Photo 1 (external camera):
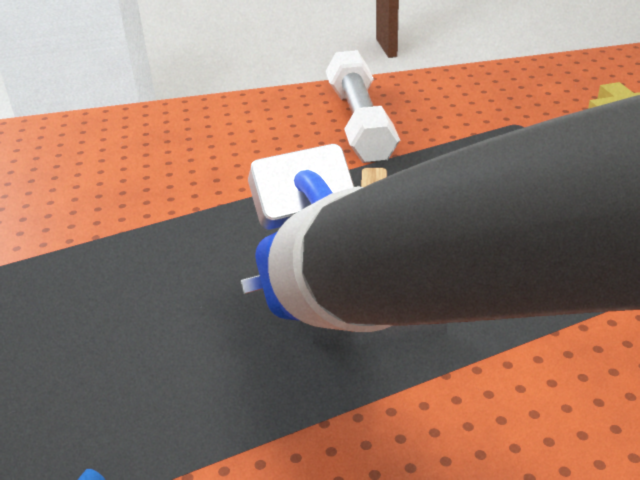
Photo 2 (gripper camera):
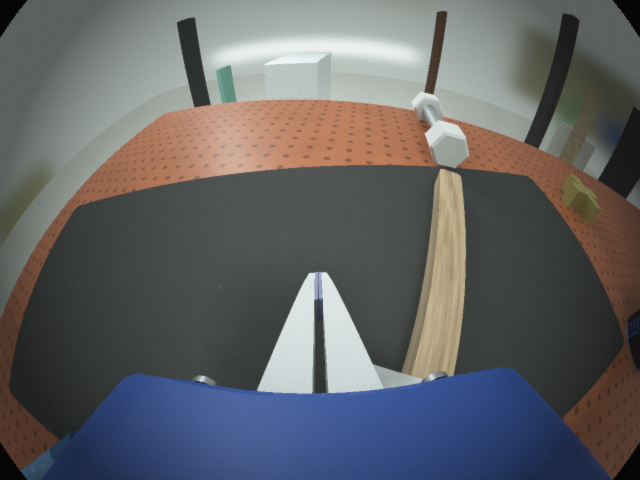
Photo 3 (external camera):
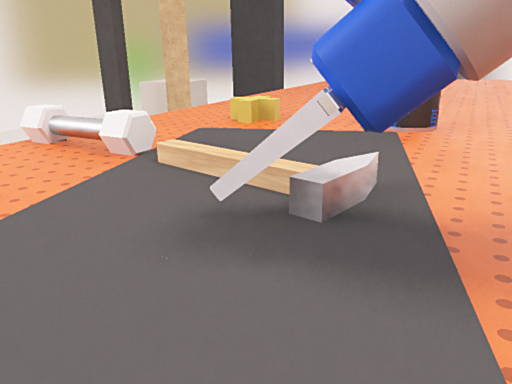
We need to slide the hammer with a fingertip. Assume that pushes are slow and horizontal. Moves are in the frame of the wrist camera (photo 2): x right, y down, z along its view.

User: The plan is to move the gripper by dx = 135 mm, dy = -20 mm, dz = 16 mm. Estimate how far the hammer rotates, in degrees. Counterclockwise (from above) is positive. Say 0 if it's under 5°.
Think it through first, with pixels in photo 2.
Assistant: The push goes from [318, 281] to [496, 243].
In photo 2, it goes mostly right.
The center of mass is at [420, 384].
The push's line passes above the center of mass.
Pushing right, above the center of mass, turns it clockwise.
Answer: -30
